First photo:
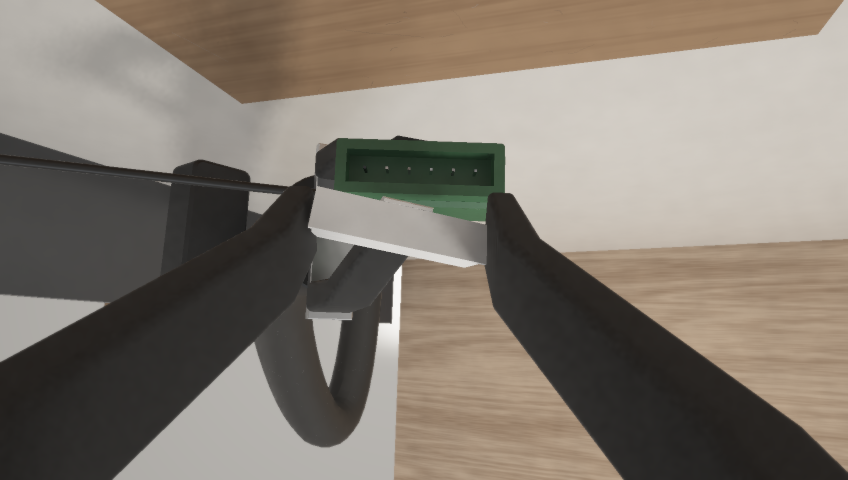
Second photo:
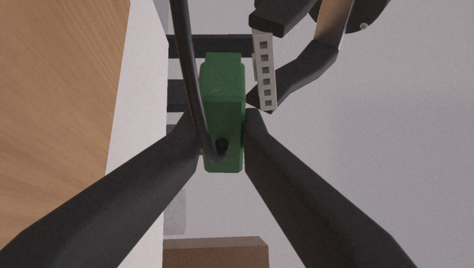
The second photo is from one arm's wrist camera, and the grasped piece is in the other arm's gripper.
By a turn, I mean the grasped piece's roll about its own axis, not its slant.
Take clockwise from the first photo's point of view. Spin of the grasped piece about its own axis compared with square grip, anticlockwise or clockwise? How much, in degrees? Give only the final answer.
9° clockwise
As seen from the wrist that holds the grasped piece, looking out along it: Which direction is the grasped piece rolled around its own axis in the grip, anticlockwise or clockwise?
clockwise
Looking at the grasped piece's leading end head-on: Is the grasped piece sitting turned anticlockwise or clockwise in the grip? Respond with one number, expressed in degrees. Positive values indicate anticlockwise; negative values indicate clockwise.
9
